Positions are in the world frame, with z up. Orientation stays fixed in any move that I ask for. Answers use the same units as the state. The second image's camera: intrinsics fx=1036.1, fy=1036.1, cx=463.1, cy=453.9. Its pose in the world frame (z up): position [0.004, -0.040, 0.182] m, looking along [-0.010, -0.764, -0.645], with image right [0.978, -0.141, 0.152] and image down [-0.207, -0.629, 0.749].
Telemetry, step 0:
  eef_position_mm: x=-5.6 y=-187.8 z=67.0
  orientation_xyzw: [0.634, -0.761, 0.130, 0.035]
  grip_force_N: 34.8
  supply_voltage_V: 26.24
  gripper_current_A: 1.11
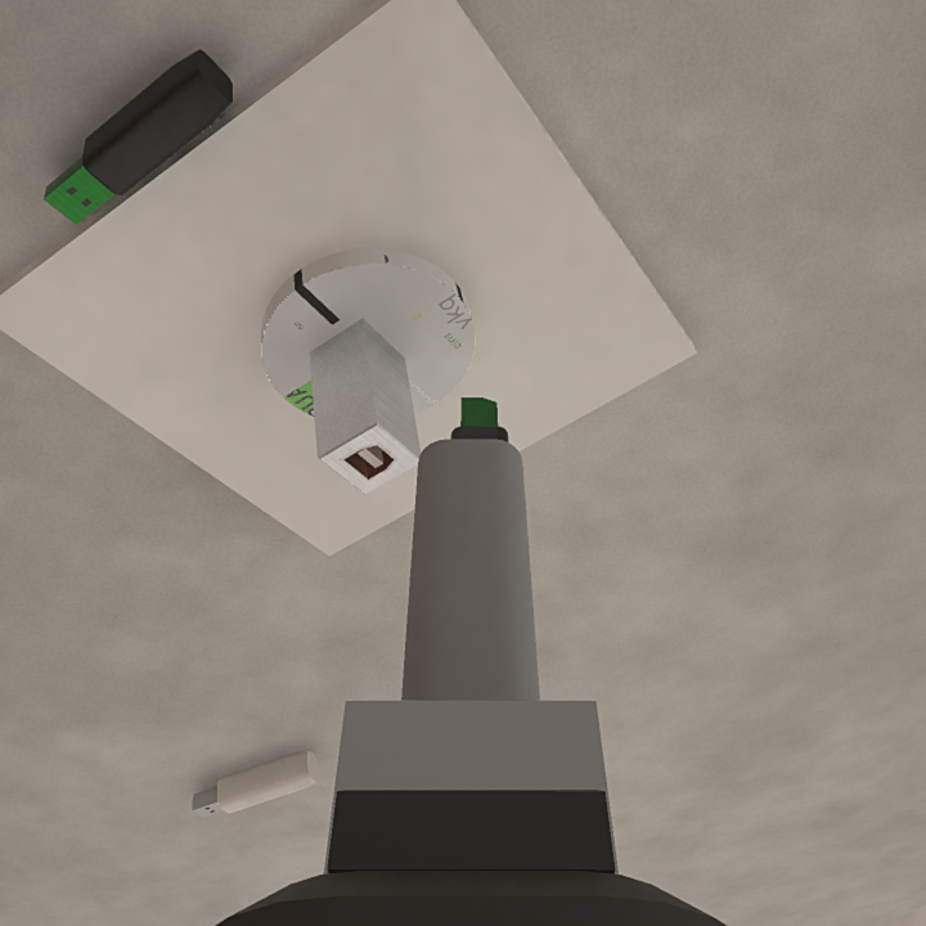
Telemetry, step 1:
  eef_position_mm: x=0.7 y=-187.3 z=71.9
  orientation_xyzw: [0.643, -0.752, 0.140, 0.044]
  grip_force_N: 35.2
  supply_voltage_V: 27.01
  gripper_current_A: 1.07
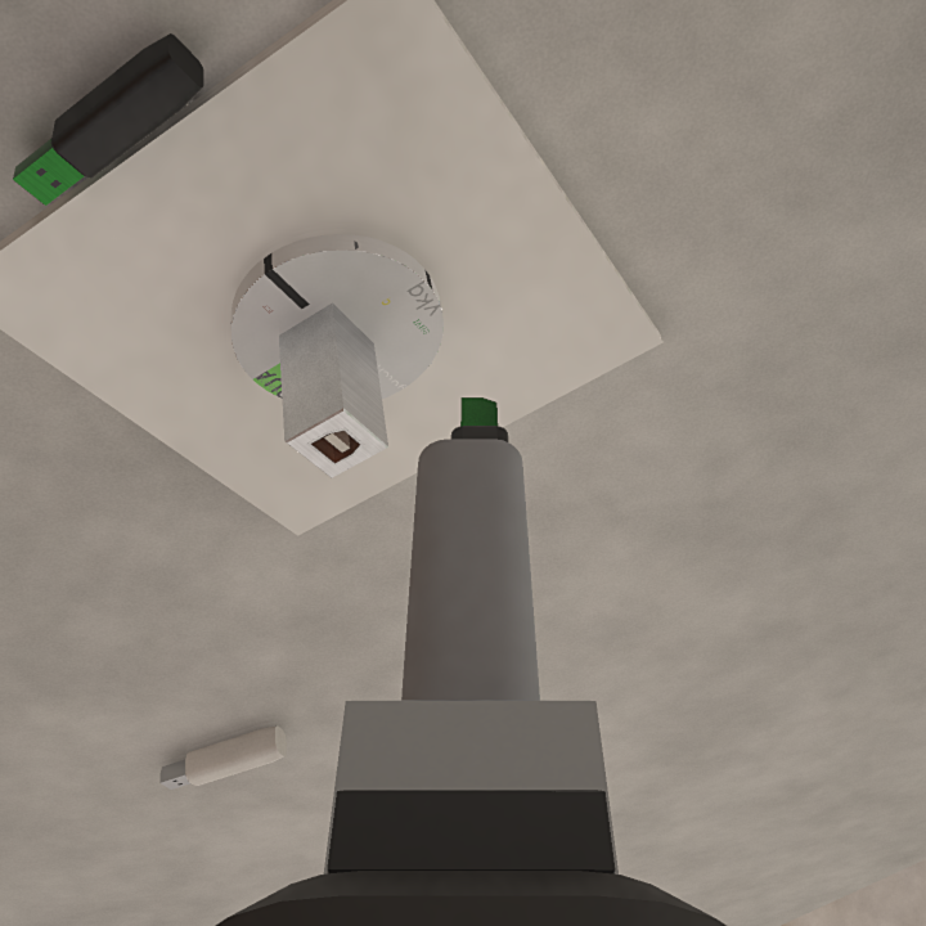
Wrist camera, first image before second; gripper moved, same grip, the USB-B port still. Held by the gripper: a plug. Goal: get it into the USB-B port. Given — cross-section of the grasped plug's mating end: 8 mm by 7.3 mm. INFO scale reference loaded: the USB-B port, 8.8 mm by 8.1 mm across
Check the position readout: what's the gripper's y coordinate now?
-187.3 mm
